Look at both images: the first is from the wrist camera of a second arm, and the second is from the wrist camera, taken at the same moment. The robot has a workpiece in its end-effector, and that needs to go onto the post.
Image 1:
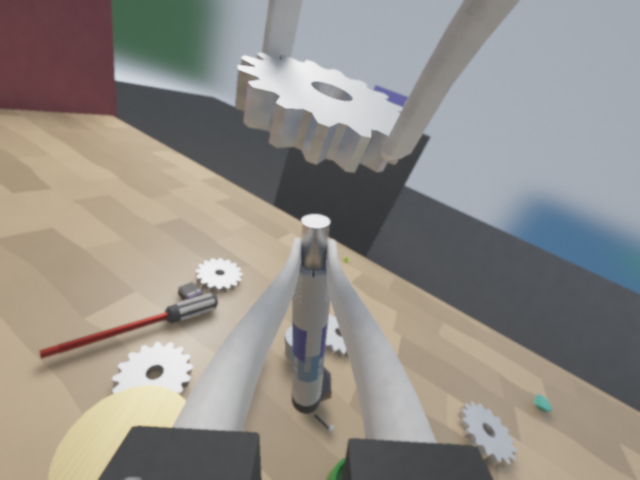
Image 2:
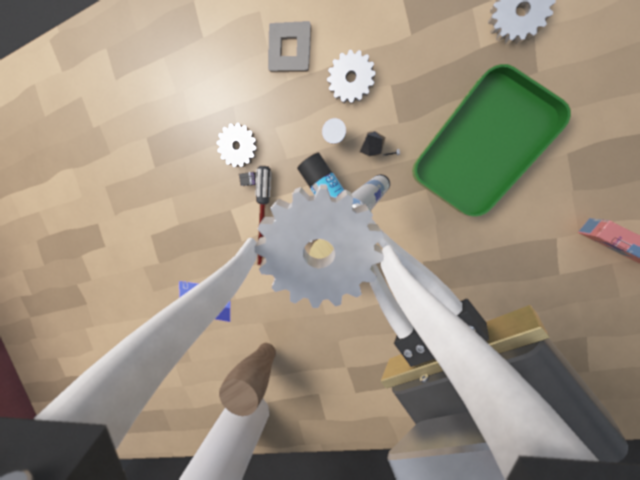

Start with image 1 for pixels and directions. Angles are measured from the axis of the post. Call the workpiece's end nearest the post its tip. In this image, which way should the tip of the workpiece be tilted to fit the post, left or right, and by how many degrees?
Right, 14.9 degrees
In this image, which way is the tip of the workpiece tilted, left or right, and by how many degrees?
Left, 14.9 degrees
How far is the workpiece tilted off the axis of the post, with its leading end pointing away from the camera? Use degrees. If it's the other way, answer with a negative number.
+14.3
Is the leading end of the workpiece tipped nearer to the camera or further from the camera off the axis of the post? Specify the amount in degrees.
further, 14.3°
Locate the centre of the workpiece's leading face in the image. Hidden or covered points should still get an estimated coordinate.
(321,123)
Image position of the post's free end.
(315,220)
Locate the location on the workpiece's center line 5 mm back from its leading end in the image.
(327,107)
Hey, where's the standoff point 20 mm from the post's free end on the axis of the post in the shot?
(318,169)
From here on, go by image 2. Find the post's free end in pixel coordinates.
(341,221)
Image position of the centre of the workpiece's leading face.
(319,244)
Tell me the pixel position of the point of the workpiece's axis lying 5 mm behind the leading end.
(319,249)
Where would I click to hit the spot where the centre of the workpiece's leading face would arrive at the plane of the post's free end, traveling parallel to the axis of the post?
(342,222)
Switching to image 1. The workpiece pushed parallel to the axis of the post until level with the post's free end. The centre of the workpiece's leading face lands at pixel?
(316,221)
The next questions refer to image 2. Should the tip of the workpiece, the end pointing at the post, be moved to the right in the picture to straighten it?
Yes
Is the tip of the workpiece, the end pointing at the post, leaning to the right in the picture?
No
